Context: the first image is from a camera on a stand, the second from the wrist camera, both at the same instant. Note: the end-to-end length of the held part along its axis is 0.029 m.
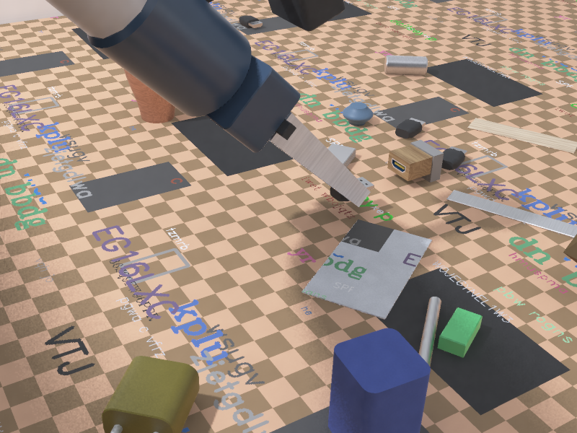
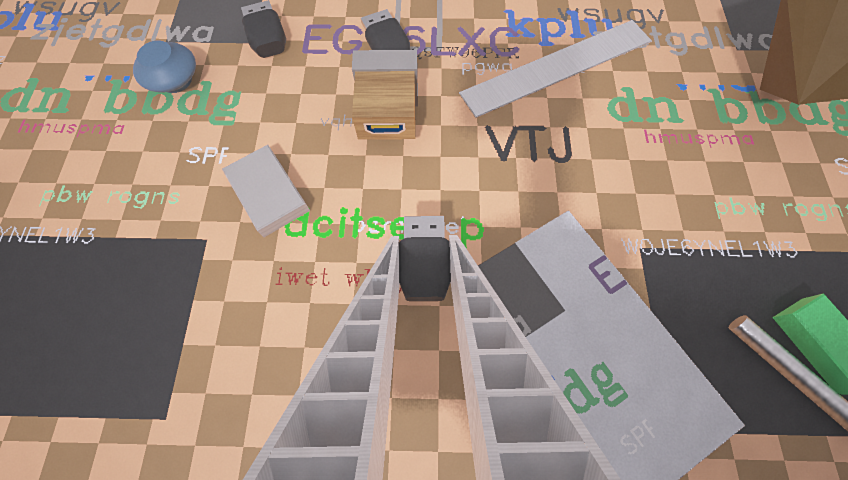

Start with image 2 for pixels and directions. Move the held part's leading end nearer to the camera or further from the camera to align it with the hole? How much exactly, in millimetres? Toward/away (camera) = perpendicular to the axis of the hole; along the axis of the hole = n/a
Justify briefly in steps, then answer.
Image 2: leading end at x=424, y=218, hole at x=385, y=128
Image 1: leading end at x=368, y=183, hole at x=398, y=166
Let g be the gap along the axis, d the offset away from image 2's camera, and s the offset to the right in image 2
s ≈ 15.0 mm
In image 2 it looks 29.9 mm out along the axis: 0.81 g + 0.59 d - 0.03 s = 29.9
In image 1 it looks 5.5 mm across the axis (down is positive): 0.77 d + 0.63 s = 5.5
Solving: g = 41.2 mm, d = -5.1 mm
=> Further, 5.1 mm
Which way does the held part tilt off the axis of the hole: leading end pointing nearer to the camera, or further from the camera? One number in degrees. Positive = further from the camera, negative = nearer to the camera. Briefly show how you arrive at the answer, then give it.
If it were straight, the held part would be seen about 66° from end-on
It's seen about 66° from end-on
Its back end leans 66 - 66 = 0°
=> 0
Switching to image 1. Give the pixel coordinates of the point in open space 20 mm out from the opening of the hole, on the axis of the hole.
x=377, y=172
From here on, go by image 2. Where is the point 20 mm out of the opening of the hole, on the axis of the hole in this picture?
x=383, y=172
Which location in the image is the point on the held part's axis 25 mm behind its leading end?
x=424, y=286
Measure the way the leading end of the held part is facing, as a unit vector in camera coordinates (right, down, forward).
[-0.01, -0.94, 0.35]
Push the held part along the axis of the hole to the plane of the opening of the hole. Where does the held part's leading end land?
x=422, y=121
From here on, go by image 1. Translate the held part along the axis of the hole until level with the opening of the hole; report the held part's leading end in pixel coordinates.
x=412, y=169
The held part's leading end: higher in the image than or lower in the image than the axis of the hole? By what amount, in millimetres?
Lower, 5.6 mm
